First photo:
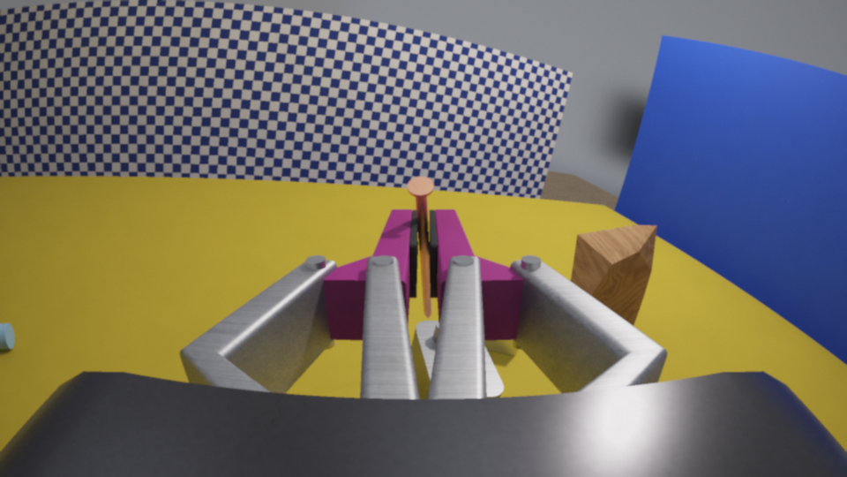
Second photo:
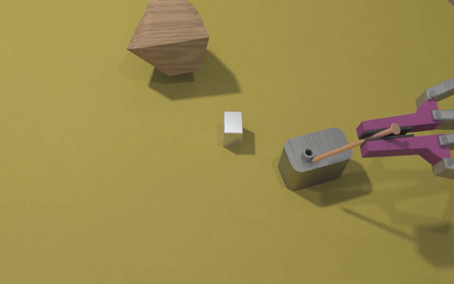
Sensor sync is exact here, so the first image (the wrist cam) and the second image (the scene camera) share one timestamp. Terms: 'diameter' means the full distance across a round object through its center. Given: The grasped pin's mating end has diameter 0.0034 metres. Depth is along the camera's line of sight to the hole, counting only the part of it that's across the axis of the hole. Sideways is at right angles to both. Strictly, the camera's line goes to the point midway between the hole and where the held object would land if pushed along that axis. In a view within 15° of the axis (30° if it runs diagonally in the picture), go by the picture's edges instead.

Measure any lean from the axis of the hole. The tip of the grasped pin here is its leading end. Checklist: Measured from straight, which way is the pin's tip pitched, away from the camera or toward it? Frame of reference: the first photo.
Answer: The tip is pitched 31° away from the camera.
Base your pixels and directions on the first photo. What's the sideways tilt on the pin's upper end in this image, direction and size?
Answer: Left, 7°
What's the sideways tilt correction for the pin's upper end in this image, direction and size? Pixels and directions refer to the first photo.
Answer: Right, 7°
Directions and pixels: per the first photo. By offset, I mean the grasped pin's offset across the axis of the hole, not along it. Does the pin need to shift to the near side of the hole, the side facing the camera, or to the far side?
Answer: far
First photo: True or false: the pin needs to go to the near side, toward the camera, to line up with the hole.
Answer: False
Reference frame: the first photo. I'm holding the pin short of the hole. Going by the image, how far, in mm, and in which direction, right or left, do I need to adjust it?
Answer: 8.5 mm, right
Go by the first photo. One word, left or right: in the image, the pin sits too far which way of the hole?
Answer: left
